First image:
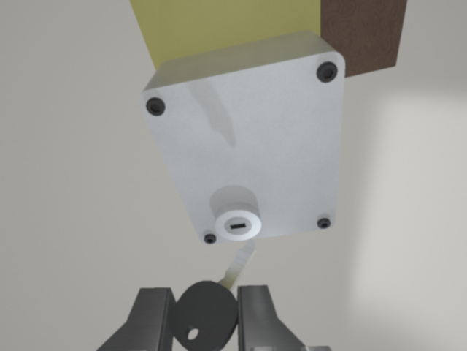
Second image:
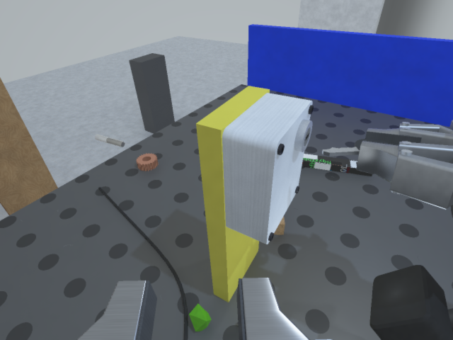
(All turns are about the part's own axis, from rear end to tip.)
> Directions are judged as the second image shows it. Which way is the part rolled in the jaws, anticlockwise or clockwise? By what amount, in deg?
clockwise, 11 degrees

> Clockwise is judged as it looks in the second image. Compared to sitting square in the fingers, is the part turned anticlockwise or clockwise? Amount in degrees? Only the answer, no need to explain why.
clockwise, 11 degrees
